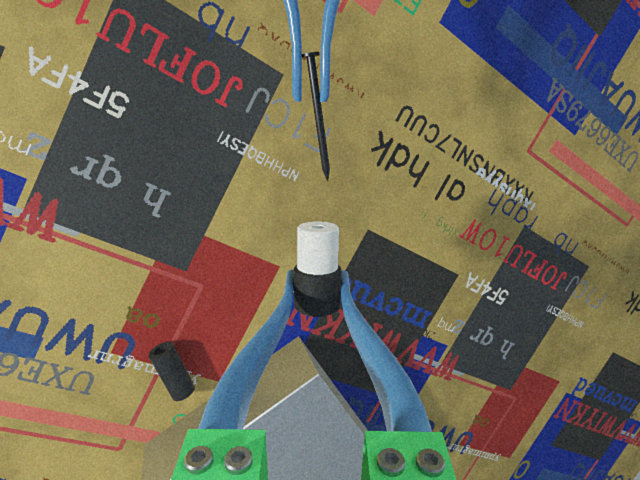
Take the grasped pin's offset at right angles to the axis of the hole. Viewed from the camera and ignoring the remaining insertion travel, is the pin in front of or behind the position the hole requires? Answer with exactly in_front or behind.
behind

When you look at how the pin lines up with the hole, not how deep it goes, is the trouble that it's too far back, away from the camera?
Yes

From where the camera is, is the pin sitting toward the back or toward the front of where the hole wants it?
back

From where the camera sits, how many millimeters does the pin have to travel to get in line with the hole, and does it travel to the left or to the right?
3 mm, to the left

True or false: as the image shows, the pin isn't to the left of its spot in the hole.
True

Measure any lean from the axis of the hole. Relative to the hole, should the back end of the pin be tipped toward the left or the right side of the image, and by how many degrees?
Toward the right side, 9 degrees

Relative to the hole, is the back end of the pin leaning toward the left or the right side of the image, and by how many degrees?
Toward the left side, 9 degrees
